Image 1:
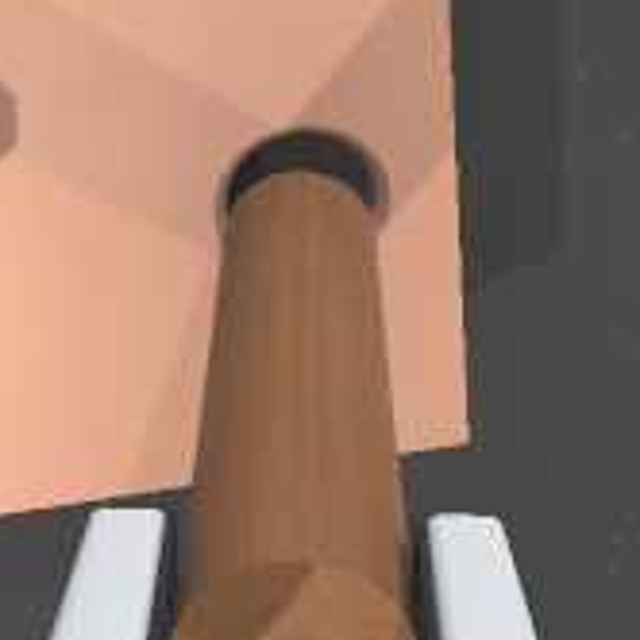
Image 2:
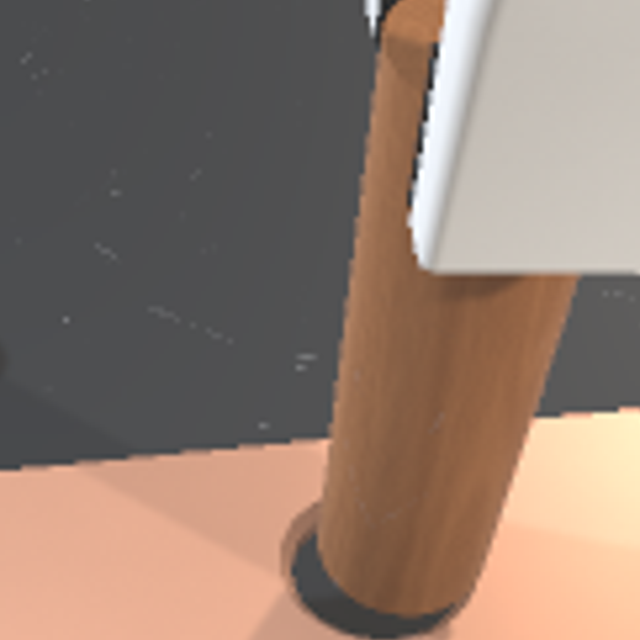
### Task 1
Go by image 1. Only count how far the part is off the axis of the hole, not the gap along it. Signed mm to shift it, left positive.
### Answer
-2.1 mm

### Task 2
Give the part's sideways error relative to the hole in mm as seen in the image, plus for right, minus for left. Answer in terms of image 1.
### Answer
-2.1 mm

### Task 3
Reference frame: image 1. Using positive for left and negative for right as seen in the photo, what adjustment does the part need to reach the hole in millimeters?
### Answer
-2.1 mm

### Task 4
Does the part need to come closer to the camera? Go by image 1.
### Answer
Yes.

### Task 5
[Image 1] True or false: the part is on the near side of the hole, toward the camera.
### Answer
False

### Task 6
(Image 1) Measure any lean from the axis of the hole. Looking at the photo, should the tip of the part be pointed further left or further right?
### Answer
It should be pointed further left.

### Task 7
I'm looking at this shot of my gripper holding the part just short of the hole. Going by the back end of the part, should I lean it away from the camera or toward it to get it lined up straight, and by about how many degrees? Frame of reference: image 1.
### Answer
Away from the camera, 2.0°

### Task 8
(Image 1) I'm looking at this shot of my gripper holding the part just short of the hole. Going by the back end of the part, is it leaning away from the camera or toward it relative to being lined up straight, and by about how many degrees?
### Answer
Toward the camera, 2.0°

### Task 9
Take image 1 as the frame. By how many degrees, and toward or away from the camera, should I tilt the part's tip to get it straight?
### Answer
2.0 degrees, toward the camera.
